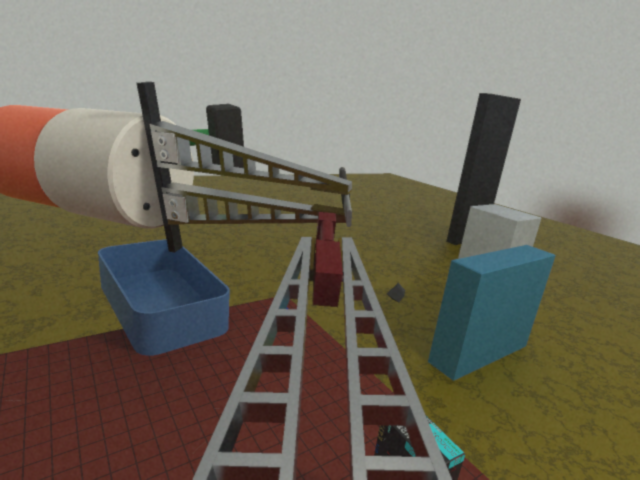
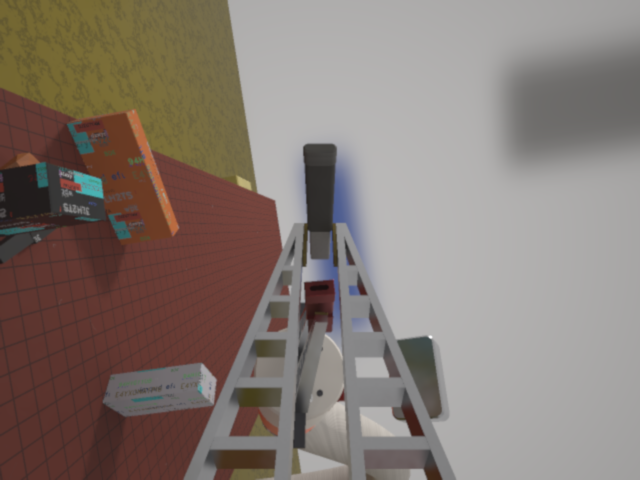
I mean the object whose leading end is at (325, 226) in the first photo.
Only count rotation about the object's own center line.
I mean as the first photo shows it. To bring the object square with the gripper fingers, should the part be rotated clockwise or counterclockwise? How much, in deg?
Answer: Counterclockwise, 5°
